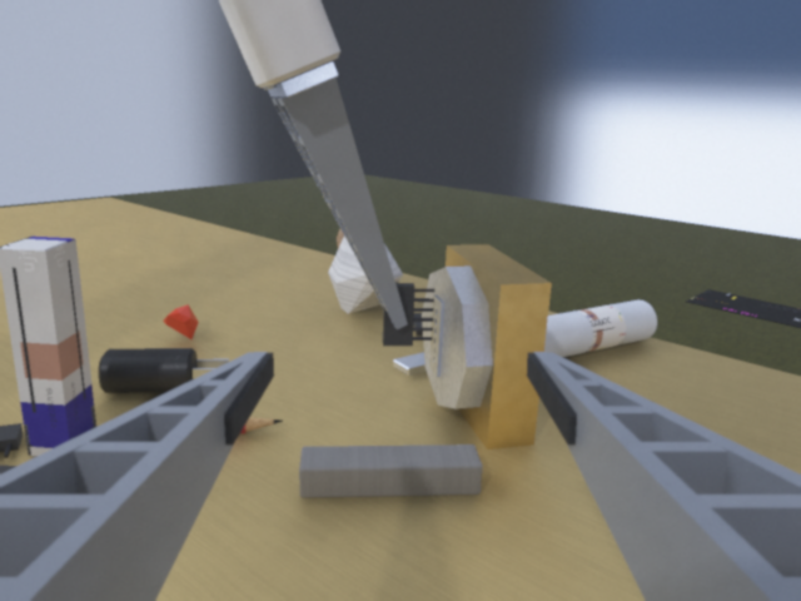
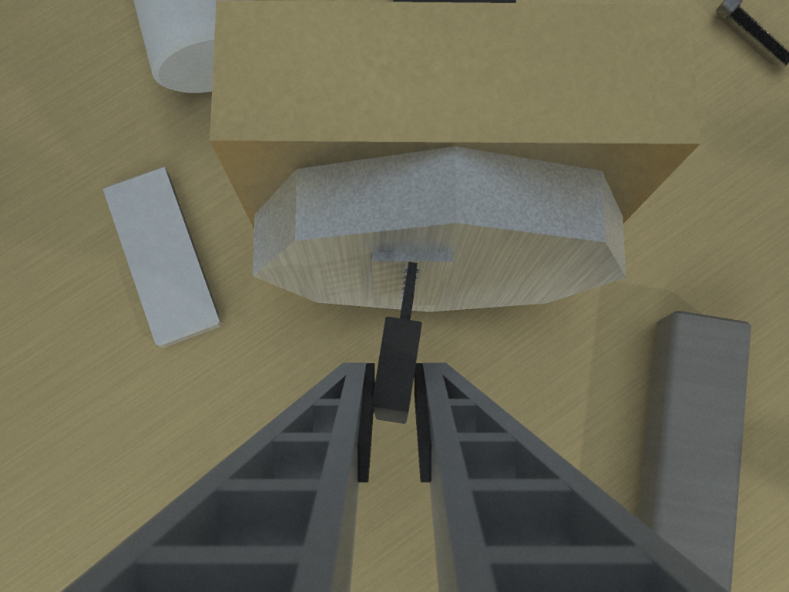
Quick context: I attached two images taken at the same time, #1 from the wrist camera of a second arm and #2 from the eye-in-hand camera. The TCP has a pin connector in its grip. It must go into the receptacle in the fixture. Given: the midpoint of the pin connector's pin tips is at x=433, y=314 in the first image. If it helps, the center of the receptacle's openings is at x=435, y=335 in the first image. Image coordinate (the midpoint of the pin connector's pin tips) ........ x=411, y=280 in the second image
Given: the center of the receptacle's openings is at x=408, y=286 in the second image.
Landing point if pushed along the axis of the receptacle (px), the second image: x=411, y=272
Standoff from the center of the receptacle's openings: 1 mm
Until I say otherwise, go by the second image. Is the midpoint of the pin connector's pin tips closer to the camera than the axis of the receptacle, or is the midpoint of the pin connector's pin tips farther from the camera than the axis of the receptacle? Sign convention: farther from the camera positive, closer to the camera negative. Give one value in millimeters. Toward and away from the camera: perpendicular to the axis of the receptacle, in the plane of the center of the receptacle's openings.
-11
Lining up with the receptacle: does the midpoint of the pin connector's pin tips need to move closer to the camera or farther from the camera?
Farther
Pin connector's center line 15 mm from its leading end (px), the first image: x=403, y=314
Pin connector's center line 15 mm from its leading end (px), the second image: x=399, y=360
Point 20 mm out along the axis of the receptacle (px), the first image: x=396, y=337
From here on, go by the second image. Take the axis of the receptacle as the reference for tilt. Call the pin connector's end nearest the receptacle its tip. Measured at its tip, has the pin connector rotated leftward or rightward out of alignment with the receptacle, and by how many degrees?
Rightward, 9°
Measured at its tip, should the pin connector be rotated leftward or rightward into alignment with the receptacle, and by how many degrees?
Leftward, 9°
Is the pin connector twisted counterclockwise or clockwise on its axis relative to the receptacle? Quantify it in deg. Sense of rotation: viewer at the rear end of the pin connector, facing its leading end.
1° counterclockwise
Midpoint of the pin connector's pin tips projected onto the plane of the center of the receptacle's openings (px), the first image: x=436, y=314
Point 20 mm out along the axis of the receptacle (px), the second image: x=409, y=387
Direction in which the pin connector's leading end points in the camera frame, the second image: [0.15, -0.97, 0.20]
